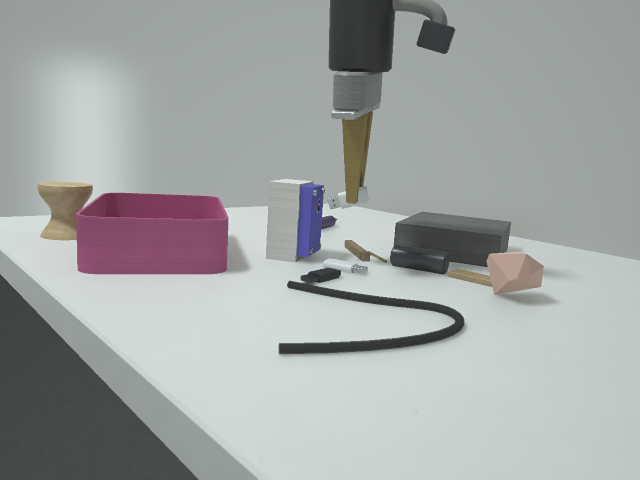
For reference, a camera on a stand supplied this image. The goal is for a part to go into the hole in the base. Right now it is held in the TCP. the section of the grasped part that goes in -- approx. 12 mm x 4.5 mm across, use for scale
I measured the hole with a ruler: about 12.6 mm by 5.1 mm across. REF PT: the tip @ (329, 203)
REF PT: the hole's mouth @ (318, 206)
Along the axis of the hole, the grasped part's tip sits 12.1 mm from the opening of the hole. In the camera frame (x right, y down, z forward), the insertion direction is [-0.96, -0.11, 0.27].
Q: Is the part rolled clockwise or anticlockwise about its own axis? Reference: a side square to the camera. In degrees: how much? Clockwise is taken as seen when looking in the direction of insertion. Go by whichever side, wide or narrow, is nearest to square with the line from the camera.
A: Hard to tell from this view: somewhere between 6° clockwise and 35° anticlockwise. A closer look or another angle would help.
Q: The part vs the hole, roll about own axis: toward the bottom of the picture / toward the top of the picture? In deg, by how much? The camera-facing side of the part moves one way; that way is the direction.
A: Hard to tell from this view: probably between 10° up and 31° down. I'd look again from closer, or from another side.
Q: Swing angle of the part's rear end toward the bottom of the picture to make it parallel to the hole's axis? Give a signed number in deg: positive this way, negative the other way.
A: 19
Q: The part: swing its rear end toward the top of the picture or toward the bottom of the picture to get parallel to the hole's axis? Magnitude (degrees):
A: 19° down
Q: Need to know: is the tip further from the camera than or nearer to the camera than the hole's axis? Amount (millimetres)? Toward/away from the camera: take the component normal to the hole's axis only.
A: Unclear from this view: somewhere between 18 mm nearer and 2 mm nearer. A closer look or another angle would help.
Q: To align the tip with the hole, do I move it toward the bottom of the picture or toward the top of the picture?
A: down
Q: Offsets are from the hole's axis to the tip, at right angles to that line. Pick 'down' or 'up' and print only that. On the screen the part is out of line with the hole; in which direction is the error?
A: up
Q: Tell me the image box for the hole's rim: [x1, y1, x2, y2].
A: [317, 200, 319, 212]
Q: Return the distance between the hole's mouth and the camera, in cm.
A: 56.4 cm
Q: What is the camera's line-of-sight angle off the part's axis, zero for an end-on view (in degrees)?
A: 80
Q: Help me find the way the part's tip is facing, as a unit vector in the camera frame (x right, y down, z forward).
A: [-0.95, 0.22, 0.21]
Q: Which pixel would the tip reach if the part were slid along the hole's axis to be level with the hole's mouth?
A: (318, 202)
